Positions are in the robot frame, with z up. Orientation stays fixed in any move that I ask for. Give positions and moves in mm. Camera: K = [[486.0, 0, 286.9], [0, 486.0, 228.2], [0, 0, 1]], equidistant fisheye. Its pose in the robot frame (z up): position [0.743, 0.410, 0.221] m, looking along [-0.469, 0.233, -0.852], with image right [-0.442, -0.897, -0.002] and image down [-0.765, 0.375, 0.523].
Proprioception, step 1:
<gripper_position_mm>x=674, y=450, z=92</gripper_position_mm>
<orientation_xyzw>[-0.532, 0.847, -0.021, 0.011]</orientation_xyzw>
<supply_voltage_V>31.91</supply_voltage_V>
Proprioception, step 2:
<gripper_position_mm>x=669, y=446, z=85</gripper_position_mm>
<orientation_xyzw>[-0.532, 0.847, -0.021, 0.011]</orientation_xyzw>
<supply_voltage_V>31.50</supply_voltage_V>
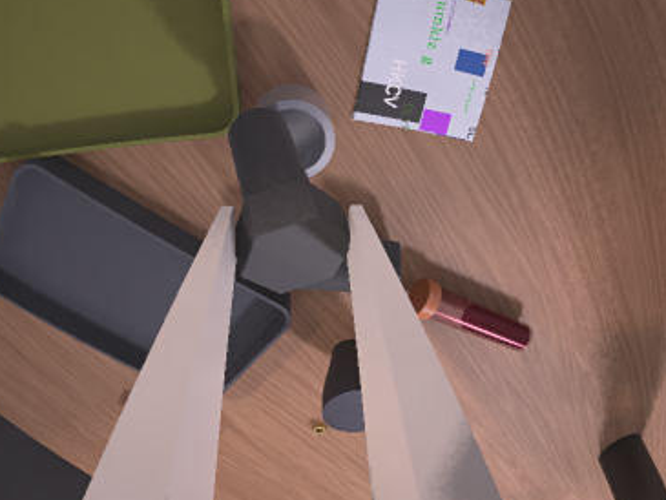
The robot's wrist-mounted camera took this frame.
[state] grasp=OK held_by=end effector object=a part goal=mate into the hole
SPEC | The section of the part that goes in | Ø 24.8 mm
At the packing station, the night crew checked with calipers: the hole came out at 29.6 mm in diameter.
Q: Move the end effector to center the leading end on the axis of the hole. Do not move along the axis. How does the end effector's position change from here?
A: x=-13, y=-9, z=0

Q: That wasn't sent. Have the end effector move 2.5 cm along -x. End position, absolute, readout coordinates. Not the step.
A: x=644, y=446, z=85

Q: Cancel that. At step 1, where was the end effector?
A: x=674, y=450, z=92

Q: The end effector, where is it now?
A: x=669, y=446, z=85
